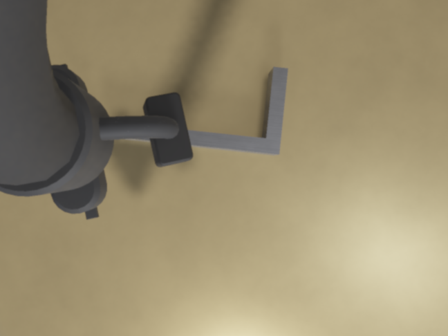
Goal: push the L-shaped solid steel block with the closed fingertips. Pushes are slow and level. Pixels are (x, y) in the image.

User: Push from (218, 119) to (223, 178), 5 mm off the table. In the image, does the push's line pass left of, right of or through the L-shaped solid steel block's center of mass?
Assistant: Through it

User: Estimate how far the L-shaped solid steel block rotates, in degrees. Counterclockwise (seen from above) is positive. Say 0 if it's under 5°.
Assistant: 0
